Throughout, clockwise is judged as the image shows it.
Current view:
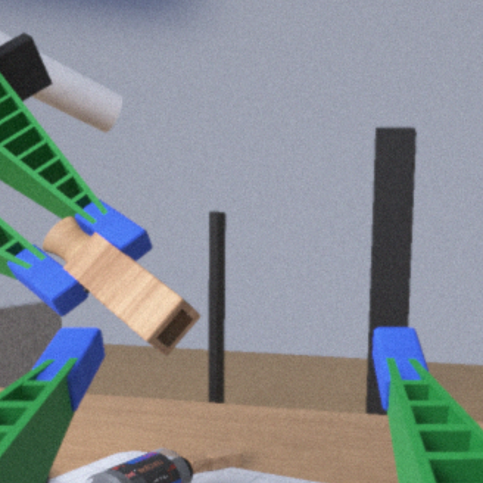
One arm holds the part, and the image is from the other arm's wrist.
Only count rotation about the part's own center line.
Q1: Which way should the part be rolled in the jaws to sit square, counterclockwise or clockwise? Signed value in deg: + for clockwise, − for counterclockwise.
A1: 17
